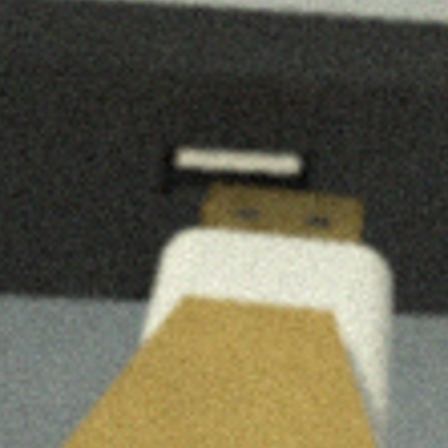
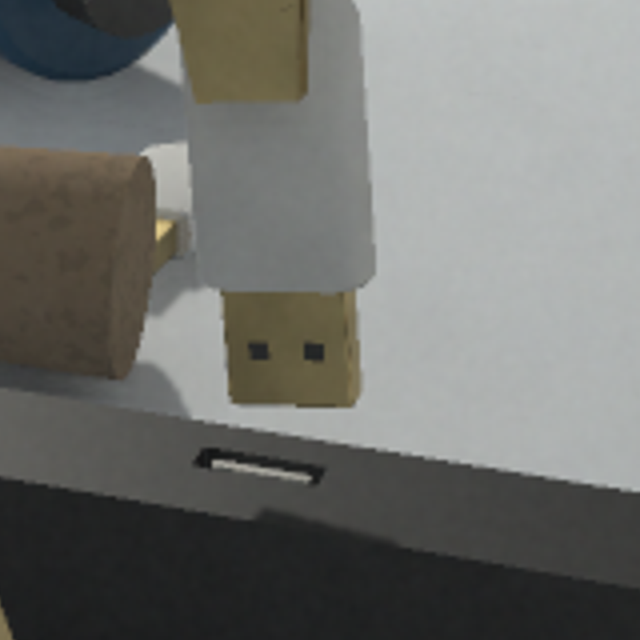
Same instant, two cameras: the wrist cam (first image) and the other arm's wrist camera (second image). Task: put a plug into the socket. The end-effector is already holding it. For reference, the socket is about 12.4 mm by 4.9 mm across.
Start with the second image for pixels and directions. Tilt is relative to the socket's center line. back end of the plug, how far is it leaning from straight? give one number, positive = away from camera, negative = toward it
+2°
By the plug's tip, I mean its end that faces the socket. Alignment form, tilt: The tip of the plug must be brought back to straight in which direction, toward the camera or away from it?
The tip must be brought back 2° away from the camera.
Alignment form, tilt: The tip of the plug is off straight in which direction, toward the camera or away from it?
The tip is off straight by 2° toward the camera.
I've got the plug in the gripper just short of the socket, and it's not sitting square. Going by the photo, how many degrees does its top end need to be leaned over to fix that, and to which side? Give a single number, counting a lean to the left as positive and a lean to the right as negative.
-7°
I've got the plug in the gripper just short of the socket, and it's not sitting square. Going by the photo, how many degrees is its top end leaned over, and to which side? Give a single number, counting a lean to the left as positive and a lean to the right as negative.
7°
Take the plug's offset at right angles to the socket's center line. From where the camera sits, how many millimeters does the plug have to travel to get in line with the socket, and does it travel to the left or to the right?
3 mm, to the left
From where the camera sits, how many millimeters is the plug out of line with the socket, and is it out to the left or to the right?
3 mm, to the right
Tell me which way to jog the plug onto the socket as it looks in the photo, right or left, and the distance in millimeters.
Left, 3 millimeters
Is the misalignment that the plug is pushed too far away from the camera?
No
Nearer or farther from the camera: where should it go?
farther
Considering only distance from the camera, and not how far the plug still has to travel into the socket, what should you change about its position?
Move it farther from the camera
